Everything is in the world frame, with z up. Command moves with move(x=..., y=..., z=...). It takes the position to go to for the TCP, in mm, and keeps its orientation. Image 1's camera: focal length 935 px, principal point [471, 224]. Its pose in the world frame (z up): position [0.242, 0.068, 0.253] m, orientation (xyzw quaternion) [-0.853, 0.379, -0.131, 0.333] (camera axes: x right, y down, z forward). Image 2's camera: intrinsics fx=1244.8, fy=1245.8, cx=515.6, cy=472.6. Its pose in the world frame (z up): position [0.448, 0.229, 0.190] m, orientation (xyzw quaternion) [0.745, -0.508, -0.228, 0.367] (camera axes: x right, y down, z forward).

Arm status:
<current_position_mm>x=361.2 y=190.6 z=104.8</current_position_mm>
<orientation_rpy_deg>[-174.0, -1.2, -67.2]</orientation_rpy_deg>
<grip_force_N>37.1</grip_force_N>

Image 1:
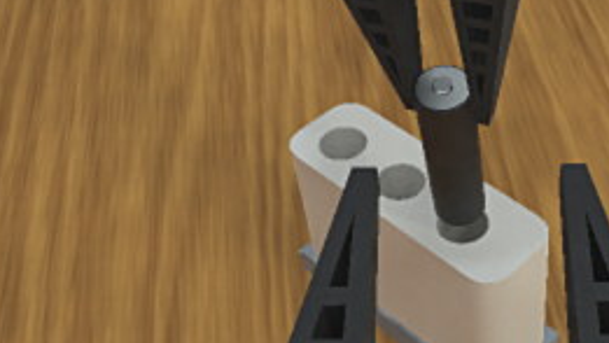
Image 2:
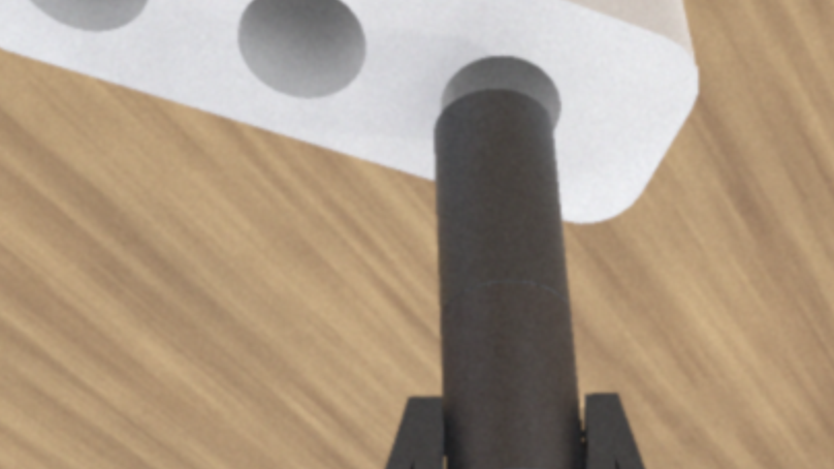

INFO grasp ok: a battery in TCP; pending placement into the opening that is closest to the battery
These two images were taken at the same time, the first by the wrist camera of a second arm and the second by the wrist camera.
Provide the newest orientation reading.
[-174.0, -1.2, -67.2]
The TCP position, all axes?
x=361.2 y=190.6 z=104.8
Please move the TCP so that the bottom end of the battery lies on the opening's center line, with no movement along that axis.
move(x=360.5, y=189.2, z=104.8)
